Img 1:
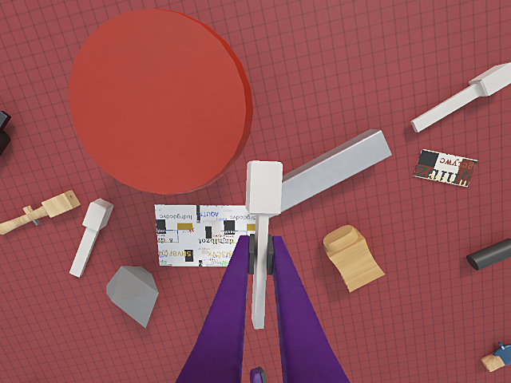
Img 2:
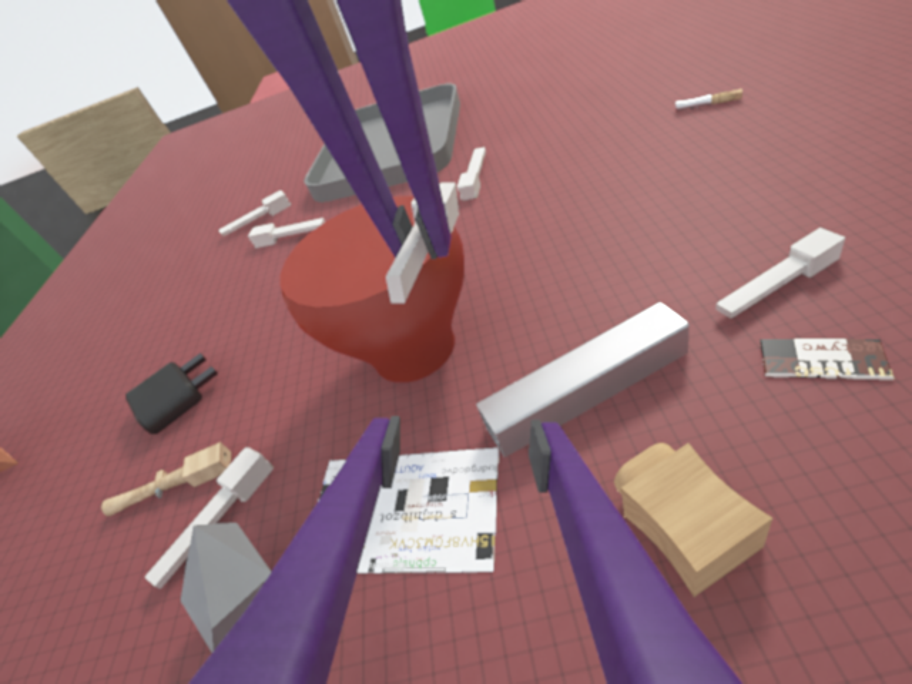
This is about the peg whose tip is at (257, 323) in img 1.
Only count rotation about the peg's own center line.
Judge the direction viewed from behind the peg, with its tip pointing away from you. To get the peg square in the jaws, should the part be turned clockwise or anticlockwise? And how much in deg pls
9° clockwise

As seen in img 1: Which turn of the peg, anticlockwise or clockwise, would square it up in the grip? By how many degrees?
9° clockwise

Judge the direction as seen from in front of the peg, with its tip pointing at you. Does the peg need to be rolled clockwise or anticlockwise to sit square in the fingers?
Anticlockwise
